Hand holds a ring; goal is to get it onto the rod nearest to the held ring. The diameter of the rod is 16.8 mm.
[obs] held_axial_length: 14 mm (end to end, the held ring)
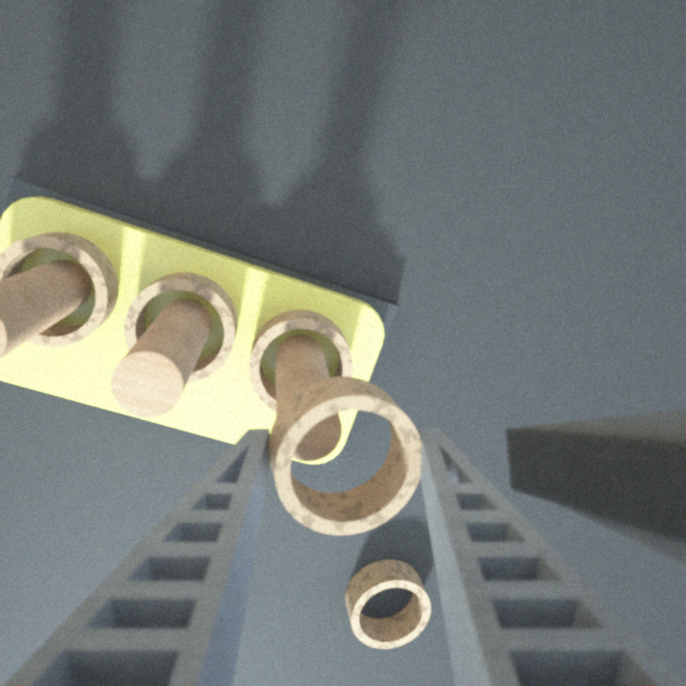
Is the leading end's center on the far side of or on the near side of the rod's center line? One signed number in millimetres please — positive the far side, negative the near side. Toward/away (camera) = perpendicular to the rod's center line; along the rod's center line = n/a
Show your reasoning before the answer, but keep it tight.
Leading end at (337, 442), rod at (309, 431)
Gap along the axis ≈ 2.7 mm
Pushed straight on, it lands at (336, 437)
Its miss has a component of 11.5 px to the far side
Scale that way ≈ 3.65 px/mm
Offset = 11.5 / 3.65 = 3.2 mm
=> 3.2
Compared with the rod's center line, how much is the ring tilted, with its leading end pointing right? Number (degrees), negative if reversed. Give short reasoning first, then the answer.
Leading end at (337, 442)
10 mm back along its center line: (346, 459)
If it were straight, that would be at (342, 460)
The difference has a component of 5.0 px right
At about 4.29 px/mm, that's 5.0 / 4.29 = 1.2 mm
Its rear end leans asin(1.2 / 10) = 7° that way, so its leading end points left
=> -7
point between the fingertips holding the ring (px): (344, 443)
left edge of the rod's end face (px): (275, 437)
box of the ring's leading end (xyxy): [268, 376, 404, 504]
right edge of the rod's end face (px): (341, 425)
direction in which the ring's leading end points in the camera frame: [-0.22, -0.25, 0.94]
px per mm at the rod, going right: 4.0
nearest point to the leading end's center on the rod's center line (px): (309, 435)
